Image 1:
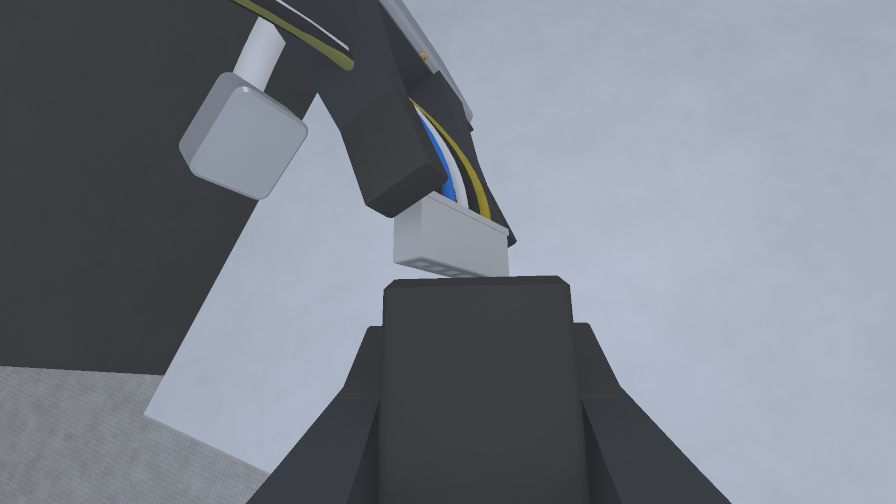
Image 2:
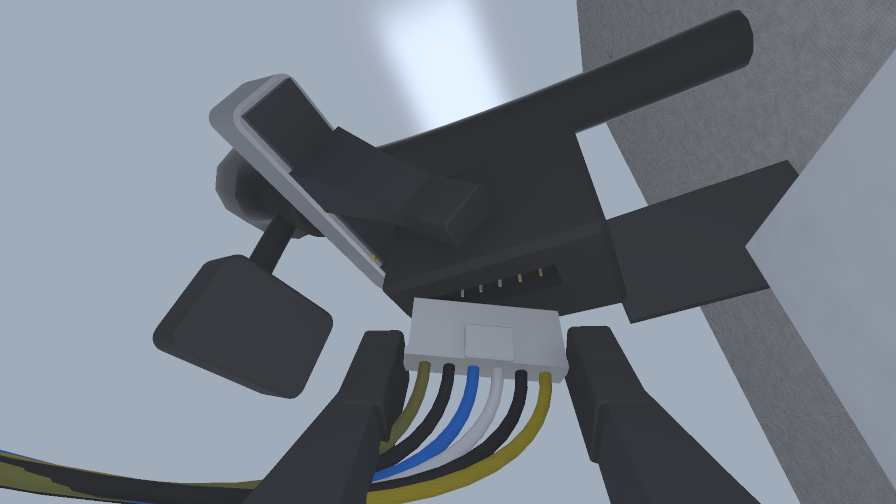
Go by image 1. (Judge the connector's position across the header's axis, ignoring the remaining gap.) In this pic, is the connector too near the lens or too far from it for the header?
Too near
